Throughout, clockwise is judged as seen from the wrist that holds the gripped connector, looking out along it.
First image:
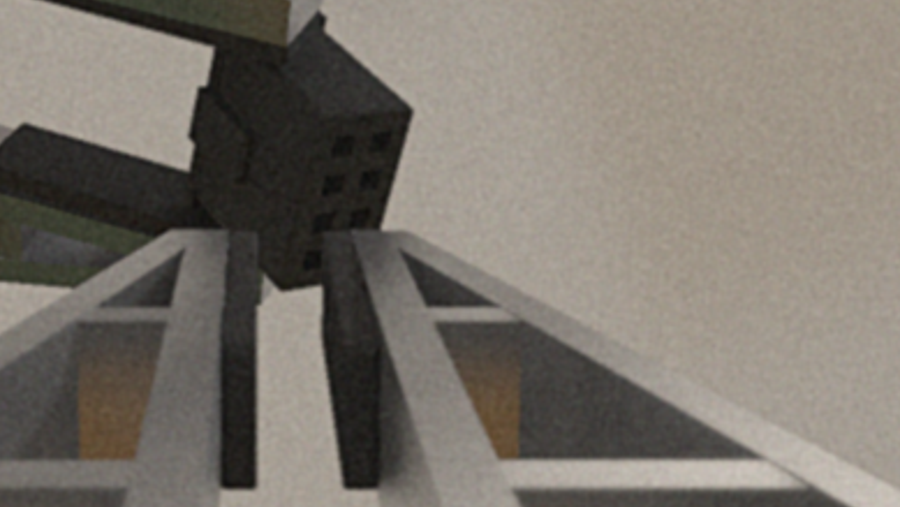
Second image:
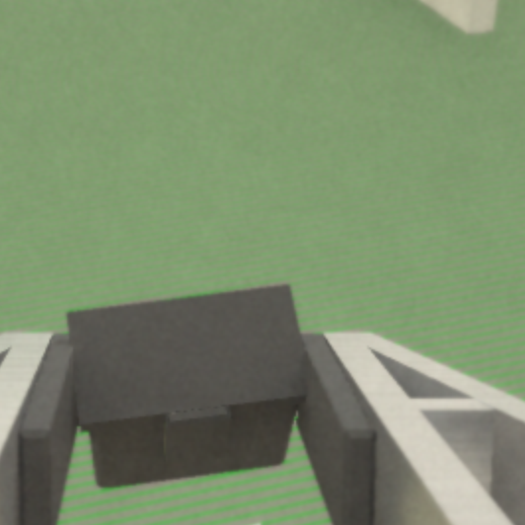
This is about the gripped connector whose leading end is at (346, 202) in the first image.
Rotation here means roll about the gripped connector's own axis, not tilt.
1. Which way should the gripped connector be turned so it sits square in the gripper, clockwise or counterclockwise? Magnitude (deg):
Clockwise, 8°
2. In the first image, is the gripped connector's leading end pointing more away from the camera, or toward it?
Toward
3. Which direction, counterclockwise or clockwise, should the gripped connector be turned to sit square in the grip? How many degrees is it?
Clockwise, 8°
